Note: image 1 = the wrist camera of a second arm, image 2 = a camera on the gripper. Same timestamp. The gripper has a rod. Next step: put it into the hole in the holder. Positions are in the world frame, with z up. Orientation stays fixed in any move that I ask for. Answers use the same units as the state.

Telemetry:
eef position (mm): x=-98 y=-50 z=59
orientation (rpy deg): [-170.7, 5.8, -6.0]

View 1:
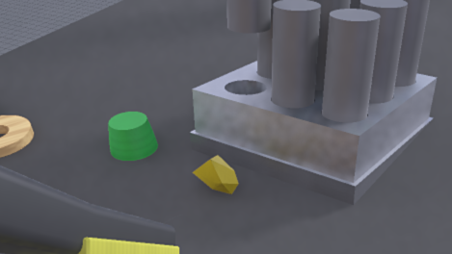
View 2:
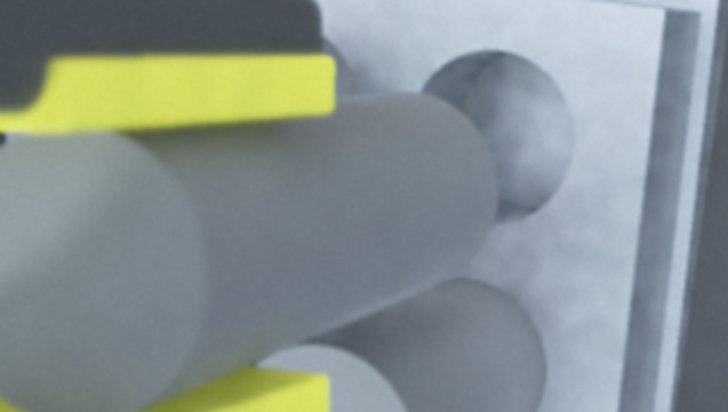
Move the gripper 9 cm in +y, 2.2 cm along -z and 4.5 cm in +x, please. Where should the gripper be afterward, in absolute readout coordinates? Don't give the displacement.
x=-53 y=40 z=37
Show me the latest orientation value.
[-170.7, 5.8, -6.0]
